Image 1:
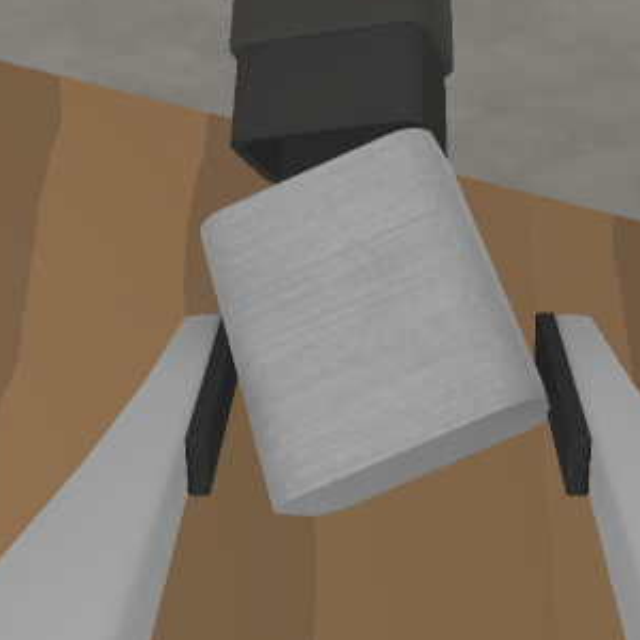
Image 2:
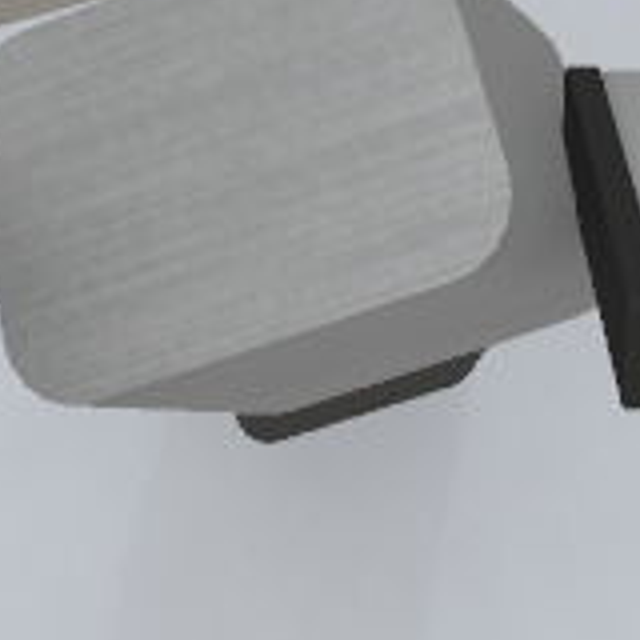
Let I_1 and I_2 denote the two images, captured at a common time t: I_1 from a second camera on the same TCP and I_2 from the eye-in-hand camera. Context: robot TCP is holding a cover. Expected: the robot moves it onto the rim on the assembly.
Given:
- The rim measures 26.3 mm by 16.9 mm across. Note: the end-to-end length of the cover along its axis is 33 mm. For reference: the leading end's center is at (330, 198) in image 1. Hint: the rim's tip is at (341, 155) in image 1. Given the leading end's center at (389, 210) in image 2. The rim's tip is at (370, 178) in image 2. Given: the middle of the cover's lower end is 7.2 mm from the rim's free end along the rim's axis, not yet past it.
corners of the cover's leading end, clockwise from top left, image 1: (186, 223), (422, 117), (457, 175), (252, 266)
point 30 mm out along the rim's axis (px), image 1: (335, 391)
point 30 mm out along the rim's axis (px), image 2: (389, 85)
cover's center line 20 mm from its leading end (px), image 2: (297, 175)
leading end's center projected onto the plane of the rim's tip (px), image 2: (384, 227)
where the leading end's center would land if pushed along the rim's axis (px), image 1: (332, 145)
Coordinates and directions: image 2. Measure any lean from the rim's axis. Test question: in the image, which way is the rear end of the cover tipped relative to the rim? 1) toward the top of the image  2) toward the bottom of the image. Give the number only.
2
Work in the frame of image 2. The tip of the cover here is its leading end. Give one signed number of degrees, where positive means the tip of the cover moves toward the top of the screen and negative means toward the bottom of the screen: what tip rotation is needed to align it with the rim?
-3
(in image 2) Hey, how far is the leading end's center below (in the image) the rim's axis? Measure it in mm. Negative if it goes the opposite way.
+3.5
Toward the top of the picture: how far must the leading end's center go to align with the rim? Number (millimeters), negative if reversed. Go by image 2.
+3.5
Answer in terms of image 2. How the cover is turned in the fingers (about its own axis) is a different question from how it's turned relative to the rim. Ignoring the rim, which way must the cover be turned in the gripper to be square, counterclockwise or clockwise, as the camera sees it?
It must be turned clockwise in the gripper.
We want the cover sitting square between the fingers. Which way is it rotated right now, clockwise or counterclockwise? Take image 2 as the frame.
Right now it's rotated counterclockwise, by 15°.
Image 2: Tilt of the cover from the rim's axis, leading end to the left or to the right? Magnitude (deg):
19° right
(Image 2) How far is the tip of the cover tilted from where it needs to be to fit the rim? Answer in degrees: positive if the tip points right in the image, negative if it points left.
+19°
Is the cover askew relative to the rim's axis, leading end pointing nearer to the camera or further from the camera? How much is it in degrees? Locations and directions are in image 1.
5° further
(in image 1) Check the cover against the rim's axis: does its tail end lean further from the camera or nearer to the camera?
nearer
